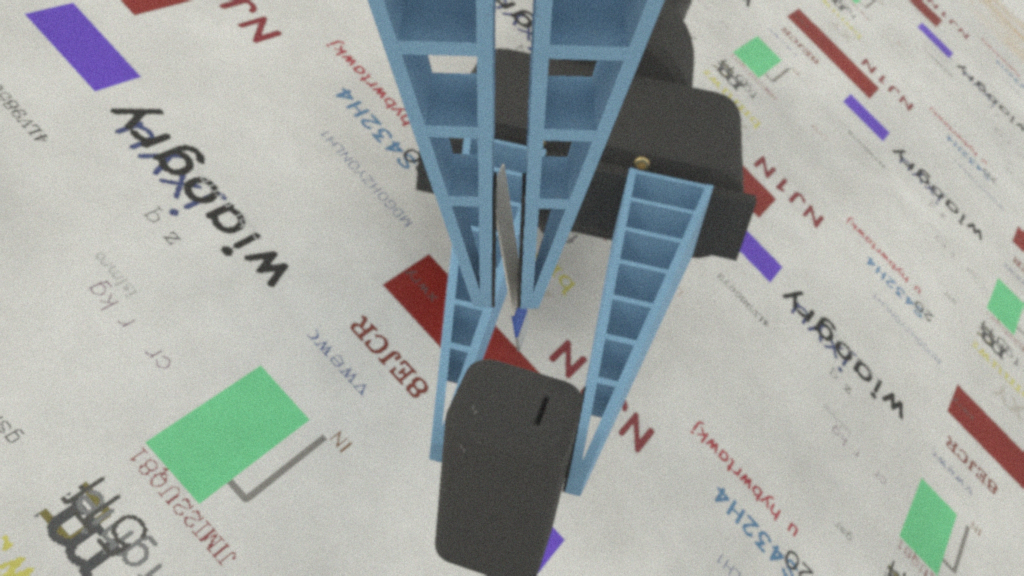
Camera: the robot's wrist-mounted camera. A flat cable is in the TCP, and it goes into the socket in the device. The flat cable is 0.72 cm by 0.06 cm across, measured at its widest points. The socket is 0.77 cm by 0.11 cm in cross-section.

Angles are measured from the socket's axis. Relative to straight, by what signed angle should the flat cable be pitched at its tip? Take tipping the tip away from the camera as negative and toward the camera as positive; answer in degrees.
+3°
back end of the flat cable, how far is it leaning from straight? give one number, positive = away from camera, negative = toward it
-3°
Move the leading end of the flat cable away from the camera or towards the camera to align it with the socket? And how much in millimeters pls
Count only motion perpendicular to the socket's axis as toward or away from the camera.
9.6 mm towards
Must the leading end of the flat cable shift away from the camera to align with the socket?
no
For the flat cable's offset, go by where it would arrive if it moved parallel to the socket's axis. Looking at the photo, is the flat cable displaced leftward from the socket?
Yes
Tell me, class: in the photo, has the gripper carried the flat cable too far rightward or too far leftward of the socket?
It has carried it too far leftward.
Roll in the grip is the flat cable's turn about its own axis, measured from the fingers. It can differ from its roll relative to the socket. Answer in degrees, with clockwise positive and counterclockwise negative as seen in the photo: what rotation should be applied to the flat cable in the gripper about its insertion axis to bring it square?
-15°
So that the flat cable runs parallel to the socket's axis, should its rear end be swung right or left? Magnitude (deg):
12° right
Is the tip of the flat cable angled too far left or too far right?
Too far right
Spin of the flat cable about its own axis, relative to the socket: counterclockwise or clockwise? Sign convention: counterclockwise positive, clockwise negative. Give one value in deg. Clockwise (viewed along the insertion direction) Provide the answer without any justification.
1
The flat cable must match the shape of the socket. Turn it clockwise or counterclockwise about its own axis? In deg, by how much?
1° clockwise
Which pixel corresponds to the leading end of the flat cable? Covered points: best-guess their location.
[523, 337]
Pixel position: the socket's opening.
[542, 410]
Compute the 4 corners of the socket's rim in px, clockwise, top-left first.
[544, 395], [549, 397], [539, 425], [534, 423]
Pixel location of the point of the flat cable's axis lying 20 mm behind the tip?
[511, 264]
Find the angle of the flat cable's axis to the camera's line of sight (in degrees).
43
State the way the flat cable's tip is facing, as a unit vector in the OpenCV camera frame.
[0.12, 0.72, 0.69]
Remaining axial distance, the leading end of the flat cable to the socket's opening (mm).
9.4 mm
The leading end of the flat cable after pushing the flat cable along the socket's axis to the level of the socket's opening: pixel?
[518, 369]
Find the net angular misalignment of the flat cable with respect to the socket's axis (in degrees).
13
